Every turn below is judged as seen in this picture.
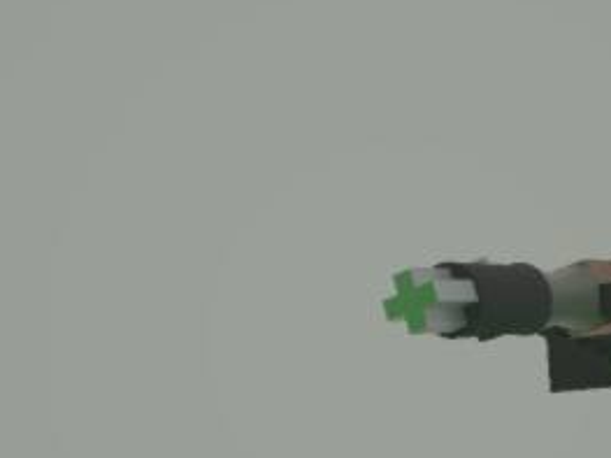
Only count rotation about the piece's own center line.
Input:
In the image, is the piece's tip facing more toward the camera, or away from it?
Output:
toward

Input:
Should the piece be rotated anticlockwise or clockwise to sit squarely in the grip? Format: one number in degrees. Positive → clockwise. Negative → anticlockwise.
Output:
12
